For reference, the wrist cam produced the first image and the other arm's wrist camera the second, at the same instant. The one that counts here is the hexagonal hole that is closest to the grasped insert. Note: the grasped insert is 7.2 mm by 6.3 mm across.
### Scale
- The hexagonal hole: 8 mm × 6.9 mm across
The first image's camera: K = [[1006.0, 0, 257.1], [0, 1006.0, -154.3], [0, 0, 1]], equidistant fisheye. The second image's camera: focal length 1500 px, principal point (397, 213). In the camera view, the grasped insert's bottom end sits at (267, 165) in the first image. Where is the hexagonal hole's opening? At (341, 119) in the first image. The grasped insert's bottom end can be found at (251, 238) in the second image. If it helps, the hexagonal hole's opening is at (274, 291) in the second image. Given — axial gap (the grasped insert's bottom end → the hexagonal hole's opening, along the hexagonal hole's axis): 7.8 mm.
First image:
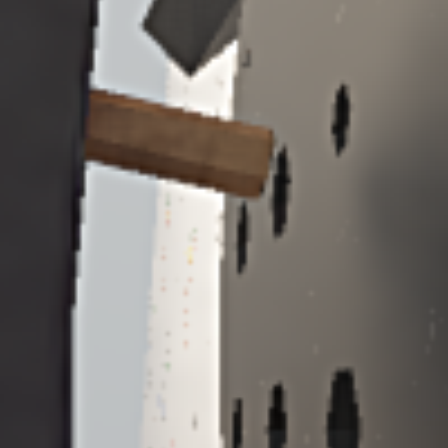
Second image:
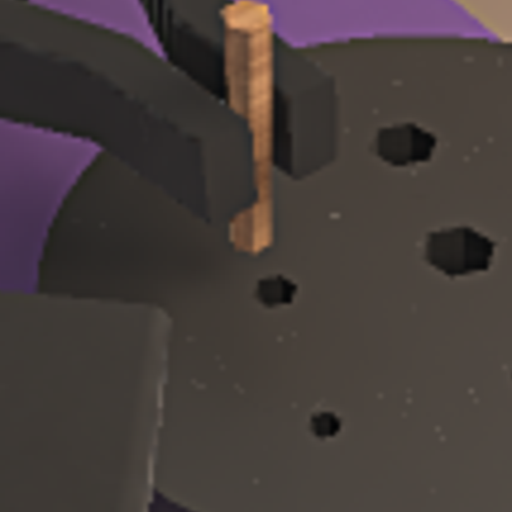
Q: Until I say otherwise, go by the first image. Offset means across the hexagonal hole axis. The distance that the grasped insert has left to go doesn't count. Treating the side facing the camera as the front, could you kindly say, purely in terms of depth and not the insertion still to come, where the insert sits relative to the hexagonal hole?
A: In front of it

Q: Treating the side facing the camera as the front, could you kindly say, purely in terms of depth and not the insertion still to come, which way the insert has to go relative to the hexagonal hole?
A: Toward the back

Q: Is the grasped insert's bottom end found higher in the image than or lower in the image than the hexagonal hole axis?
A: Lower

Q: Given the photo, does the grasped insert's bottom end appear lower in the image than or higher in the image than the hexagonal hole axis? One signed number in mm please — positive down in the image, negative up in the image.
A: 5.0

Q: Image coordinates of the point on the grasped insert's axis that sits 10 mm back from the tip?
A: (165, 142)

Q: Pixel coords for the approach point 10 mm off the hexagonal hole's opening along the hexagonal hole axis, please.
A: (243, 112)

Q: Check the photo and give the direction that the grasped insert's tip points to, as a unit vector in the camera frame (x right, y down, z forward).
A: [0.97, 0.23, 0.03]

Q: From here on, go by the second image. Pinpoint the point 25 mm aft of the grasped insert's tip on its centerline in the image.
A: (249, 138)

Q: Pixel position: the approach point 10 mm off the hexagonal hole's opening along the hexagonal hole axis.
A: (271, 248)

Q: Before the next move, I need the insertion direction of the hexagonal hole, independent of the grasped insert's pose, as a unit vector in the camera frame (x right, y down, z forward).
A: [0.00, 0.75, 0.66]

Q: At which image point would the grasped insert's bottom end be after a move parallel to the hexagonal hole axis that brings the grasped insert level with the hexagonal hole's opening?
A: (254, 271)

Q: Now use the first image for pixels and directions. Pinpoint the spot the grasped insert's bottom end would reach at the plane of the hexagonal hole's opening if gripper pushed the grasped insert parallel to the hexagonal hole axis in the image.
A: (346, 169)
